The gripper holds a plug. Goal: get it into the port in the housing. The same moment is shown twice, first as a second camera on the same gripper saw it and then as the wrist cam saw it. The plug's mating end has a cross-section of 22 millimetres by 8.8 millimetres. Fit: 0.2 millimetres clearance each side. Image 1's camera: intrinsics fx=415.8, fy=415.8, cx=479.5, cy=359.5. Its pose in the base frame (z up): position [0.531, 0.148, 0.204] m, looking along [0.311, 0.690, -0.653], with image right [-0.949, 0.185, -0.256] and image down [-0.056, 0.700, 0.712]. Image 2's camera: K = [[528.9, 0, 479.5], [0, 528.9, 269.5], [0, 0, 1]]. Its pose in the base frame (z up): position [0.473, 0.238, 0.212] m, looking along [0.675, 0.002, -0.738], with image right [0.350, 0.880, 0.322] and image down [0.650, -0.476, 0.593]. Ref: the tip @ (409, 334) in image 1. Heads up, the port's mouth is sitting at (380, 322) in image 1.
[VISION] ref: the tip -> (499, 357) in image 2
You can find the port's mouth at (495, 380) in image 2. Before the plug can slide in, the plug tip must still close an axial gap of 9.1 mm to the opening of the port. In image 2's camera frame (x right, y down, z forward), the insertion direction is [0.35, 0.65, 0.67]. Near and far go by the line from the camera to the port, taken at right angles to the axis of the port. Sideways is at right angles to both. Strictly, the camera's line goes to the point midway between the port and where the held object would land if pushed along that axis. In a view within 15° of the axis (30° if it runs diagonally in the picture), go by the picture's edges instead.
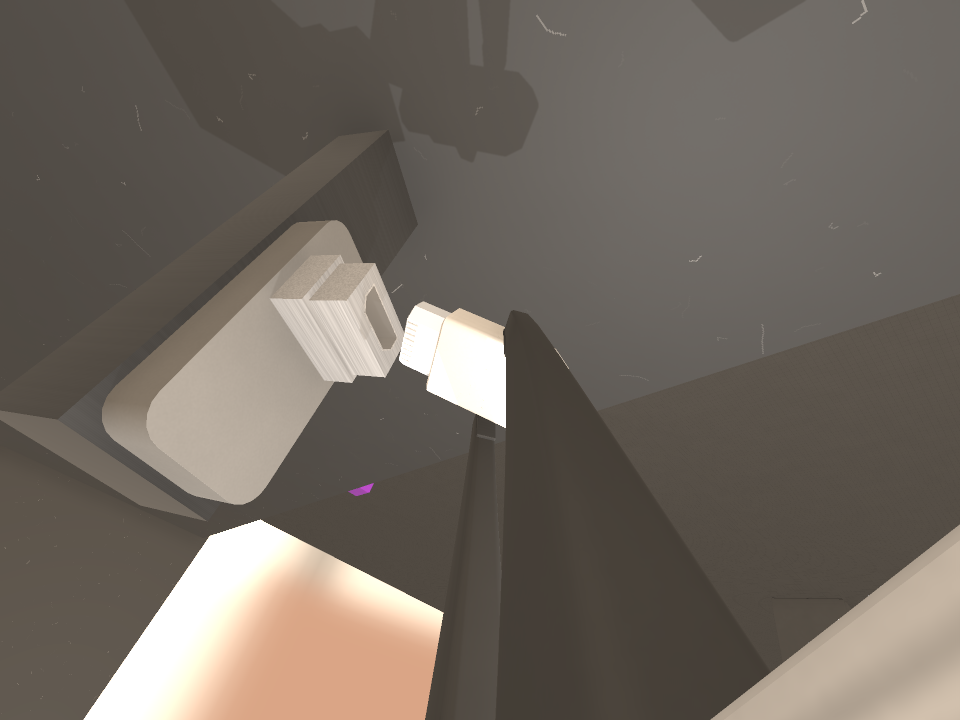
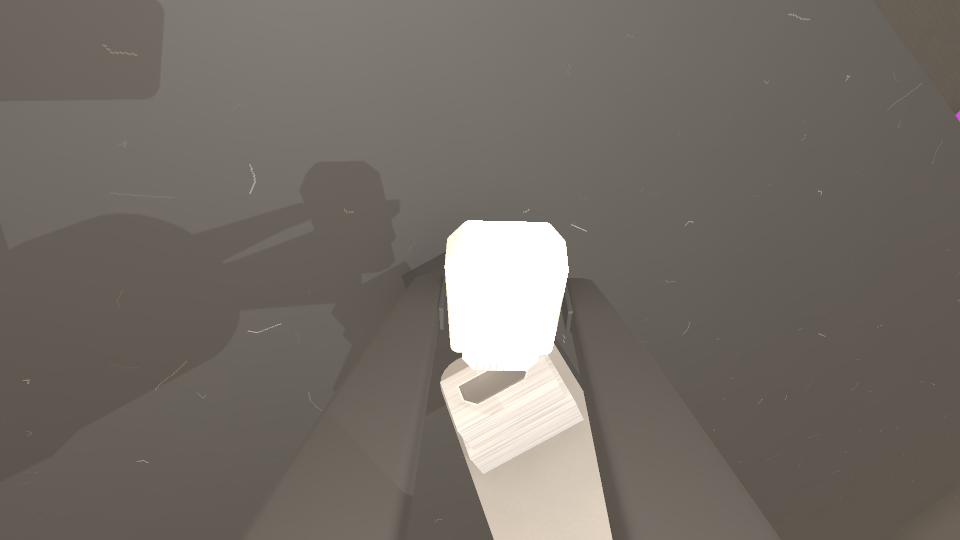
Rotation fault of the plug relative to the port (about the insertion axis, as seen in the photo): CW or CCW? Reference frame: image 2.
CW

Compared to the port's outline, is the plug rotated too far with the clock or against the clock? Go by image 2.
with

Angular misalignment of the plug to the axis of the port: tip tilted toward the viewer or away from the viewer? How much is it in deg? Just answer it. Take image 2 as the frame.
13° away

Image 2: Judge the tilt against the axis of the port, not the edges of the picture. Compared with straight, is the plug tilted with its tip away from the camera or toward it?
It's tilted with its tip away from the camera.

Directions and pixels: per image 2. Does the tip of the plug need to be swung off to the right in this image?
Yes.

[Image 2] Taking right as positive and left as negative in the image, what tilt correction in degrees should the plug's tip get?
17°
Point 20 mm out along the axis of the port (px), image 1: (436, 323)
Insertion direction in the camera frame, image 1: [-0.95, -0.06, 0.31]
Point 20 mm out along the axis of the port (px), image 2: (471, 343)
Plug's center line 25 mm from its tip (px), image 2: (503, 306)
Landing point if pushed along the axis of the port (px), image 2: (509, 373)
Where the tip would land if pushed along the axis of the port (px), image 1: (384, 333)
